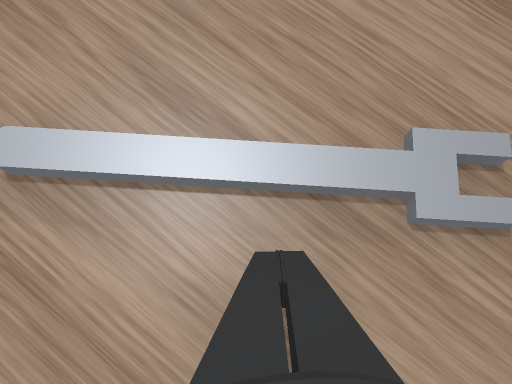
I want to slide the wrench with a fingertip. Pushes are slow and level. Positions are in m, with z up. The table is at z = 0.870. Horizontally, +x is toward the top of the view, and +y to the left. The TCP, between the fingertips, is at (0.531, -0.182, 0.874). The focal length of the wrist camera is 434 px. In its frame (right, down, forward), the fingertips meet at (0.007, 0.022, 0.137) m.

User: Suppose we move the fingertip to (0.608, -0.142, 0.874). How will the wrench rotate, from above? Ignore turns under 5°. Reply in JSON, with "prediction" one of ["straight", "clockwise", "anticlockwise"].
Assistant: {"prediction": "clockwise"}

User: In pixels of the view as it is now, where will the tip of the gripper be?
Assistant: (165, 51)

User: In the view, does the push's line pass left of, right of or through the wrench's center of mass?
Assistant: Left of it
